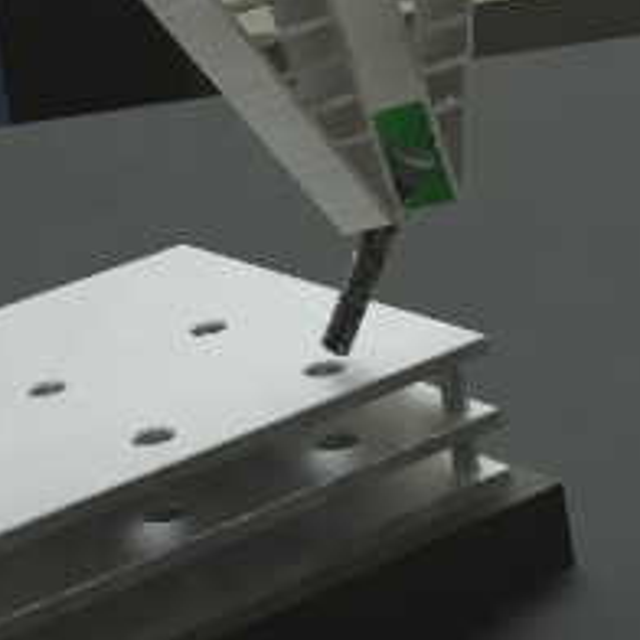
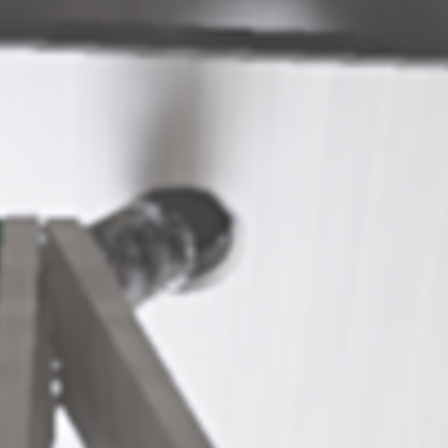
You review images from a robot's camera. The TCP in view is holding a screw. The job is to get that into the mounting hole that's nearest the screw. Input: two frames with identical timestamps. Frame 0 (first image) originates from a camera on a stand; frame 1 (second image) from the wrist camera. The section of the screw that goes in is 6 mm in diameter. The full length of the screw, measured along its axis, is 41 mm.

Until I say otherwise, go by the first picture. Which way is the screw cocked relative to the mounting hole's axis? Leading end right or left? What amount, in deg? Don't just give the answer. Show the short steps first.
Leading end at [334, 348]
30 mm back along its center line: [391, 203]
If it were straight, that would be at [307, 189]
The difference has a component of 80.1 px right
At about 5.53 px/mm, that's 80.1 / 5.53 = 14.5 mm
Its tail end leans asin(14.5 / 30) = 29° that way, so its leading end points left
Final answer: 29° left
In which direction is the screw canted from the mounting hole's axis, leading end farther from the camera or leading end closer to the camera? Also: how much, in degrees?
8° farther
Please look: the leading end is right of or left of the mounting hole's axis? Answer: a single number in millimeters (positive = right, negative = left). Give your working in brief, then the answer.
Leading end at [334, 348], mounting hole at [323, 368]
Gap along the axis ≈ 3.5 mm
Pushed straight in, it lands at [337, 367]
Its miss has a component of 14.3 px right
Scale that way ≈ 5.47 px/mm
Offset = 14.3 / 5.47 = 2.6 mm
Final answer: 2.6
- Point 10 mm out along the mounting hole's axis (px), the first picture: [314, 315]
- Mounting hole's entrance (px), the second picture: [178, 240]
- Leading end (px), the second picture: [147, 248]
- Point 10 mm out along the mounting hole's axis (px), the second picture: [178, 337]
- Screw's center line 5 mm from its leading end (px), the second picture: [118, 264]
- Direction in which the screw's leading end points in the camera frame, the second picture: [0.32, -0.26, 0.91]
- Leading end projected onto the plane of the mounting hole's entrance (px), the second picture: [148, 215]
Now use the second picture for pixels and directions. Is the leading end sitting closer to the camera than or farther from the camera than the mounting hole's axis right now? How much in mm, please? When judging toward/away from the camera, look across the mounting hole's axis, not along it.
1.8 mm closer
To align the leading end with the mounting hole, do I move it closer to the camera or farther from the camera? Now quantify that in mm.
1.8 mm farther
